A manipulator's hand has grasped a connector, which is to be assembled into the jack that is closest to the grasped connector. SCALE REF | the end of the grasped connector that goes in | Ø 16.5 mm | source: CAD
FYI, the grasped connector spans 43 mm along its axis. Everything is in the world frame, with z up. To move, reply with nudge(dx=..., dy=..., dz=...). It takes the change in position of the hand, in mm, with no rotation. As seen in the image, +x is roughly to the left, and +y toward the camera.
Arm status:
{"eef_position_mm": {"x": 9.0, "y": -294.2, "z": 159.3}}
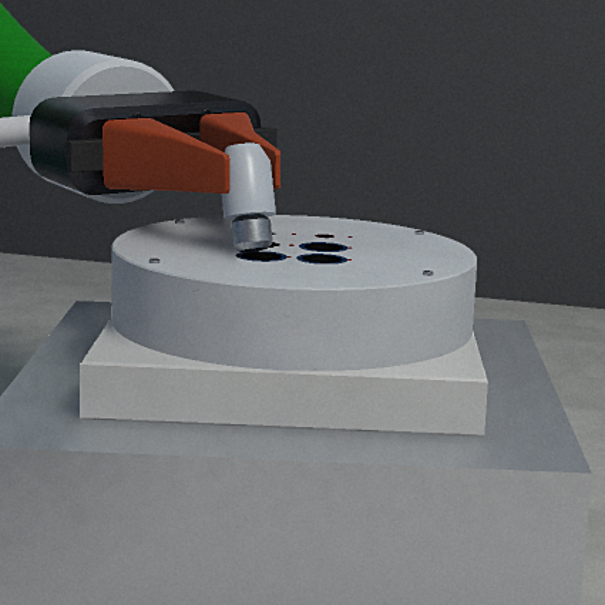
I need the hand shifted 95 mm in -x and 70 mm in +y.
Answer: nudge(dx=-95.0, dy=70.0, dz=0.0)
